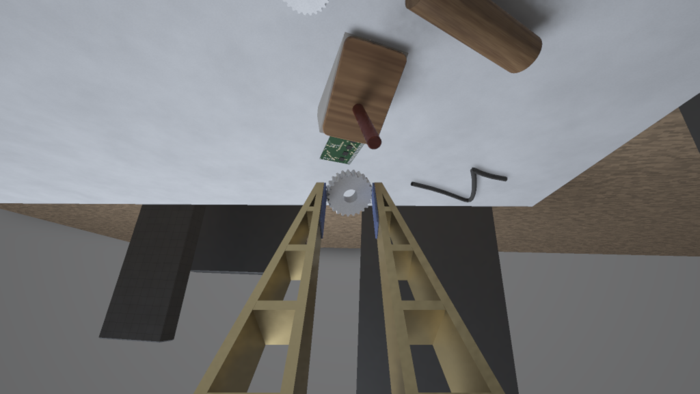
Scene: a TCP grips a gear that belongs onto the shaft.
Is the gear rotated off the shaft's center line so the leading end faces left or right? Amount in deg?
Left, 5°
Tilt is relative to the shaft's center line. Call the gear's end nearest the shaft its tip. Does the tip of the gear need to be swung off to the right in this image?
Yes.
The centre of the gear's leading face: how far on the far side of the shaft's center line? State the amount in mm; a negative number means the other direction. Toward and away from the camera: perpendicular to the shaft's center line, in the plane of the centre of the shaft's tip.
22.4
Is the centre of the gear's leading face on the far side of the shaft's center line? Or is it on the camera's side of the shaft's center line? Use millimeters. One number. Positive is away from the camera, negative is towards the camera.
22.4
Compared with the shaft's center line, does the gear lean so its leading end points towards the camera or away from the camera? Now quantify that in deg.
Away, 7°
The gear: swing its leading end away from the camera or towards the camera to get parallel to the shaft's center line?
Towards
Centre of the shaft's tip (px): (374, 143)
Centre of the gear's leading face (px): (348, 190)
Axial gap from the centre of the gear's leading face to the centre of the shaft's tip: 2.1 mm
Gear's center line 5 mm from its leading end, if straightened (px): (349, 195)
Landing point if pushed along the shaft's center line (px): (347, 188)
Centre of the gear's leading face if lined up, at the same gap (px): (375, 145)
